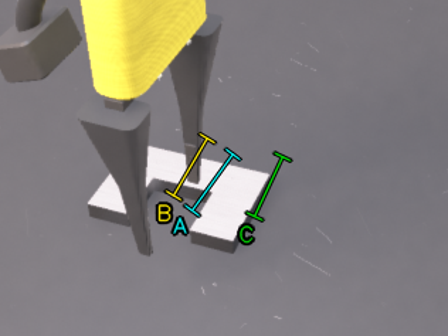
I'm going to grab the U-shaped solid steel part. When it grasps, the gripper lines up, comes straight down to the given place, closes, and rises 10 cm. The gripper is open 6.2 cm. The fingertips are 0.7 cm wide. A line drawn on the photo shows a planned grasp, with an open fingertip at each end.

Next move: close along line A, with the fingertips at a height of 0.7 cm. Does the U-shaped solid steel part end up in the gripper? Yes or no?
Yes
